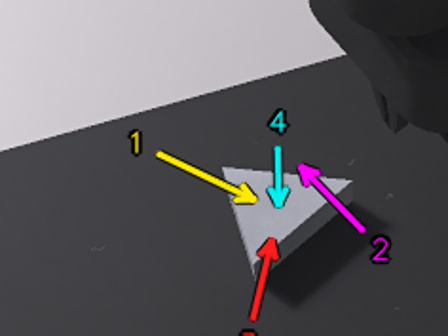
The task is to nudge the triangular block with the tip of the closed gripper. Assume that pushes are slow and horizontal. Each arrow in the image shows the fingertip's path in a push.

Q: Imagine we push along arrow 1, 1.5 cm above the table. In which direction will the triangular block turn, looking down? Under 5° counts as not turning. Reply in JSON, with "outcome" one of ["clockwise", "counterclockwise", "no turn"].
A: {"outcome": "clockwise"}
